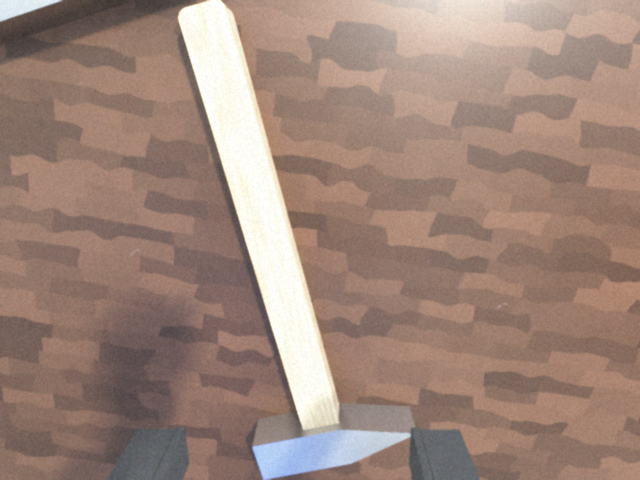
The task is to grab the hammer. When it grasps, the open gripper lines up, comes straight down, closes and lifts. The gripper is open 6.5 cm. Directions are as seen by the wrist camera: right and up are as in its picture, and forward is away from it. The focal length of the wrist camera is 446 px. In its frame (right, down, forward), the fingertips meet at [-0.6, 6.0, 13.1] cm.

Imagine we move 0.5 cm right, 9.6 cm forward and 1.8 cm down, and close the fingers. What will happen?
It's held firmly, and lifts cleanly.

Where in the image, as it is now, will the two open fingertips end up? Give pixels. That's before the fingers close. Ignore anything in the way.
[252, 393] and [380, 393]

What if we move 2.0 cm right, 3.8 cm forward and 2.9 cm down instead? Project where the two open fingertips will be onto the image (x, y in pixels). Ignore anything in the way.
[269, 475] and [442, 476]

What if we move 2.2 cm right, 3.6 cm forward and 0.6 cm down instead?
[274, 417] and [448, 417]

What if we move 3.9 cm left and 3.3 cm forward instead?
[107, 403] and [283, 403]
